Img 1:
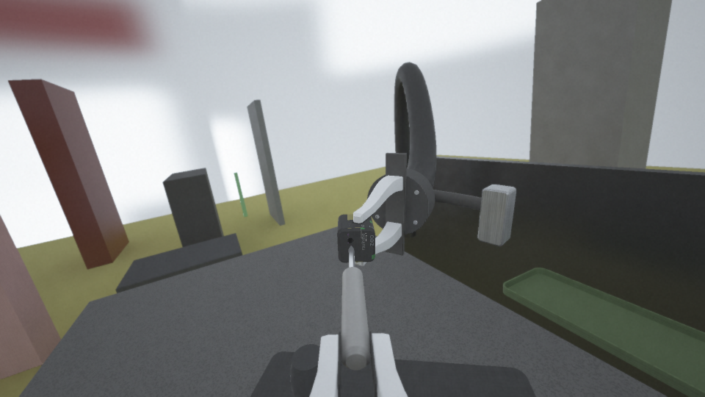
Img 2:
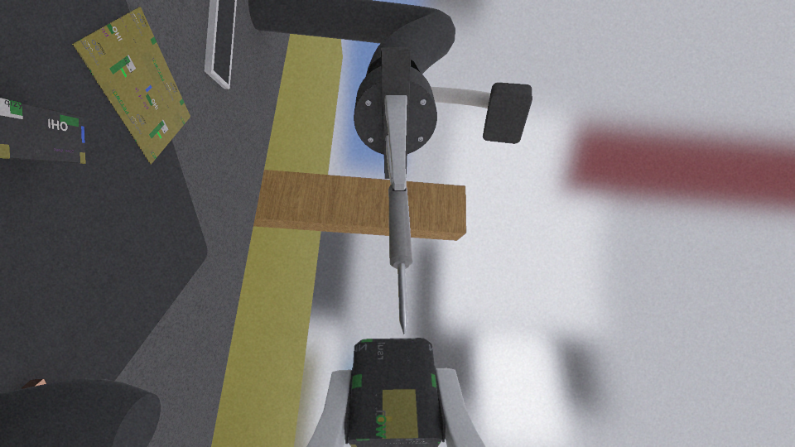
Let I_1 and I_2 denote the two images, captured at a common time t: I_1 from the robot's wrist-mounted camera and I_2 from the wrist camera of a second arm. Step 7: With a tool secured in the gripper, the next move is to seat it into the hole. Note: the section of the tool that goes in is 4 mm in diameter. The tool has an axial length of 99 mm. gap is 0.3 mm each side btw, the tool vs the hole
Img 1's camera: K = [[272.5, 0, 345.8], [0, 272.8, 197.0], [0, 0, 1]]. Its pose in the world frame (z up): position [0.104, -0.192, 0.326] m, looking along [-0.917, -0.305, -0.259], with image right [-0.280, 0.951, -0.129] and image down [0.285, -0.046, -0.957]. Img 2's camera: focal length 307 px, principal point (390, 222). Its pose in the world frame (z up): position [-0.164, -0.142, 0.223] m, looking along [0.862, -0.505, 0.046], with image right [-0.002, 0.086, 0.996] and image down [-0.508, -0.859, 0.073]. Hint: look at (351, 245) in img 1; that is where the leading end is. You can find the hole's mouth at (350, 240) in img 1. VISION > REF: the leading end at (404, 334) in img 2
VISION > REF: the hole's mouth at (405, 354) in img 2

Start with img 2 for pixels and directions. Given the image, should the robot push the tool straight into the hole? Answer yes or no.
Yes. It's lined up and straight, so guide it straight in.
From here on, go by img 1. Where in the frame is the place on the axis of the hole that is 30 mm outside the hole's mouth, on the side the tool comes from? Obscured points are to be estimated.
(351, 260)
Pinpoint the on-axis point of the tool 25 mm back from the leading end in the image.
(351, 263)
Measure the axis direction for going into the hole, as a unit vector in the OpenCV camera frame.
[0.00, -0.29, 0.96]
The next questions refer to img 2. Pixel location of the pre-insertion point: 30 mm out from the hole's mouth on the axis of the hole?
(402, 291)
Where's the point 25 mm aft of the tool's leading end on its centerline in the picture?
(402, 285)
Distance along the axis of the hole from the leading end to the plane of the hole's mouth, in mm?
8.5 mm
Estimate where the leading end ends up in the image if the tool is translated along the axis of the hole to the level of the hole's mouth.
(405, 354)
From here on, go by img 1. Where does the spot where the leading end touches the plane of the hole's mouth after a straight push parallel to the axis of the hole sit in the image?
(350, 240)
